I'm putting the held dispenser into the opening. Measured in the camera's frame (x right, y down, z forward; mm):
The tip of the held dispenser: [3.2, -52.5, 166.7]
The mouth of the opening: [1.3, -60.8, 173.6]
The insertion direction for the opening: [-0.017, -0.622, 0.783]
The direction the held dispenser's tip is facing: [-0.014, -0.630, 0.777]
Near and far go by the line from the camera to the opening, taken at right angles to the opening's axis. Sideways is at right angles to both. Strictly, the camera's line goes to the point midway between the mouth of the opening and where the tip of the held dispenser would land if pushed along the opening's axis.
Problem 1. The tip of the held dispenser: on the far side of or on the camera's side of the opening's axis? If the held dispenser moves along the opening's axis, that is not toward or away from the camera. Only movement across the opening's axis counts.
far side

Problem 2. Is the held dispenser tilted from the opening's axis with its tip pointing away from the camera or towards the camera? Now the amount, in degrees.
1° towards

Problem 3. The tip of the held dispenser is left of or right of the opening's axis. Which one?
right
